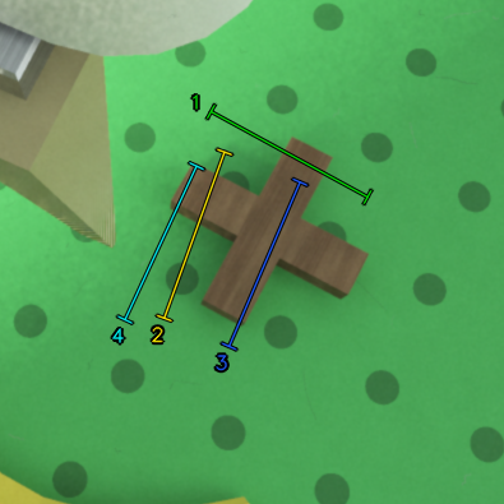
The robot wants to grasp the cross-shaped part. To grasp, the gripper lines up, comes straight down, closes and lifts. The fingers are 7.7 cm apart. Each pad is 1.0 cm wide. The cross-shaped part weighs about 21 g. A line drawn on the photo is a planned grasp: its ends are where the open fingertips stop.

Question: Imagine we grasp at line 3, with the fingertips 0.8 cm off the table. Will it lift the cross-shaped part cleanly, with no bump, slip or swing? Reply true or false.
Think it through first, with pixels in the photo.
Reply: Open fingertips: [229, 346] and [300, 182]
Way in: a finger hits the cross-shaped part at [292, 175].
Answer: false
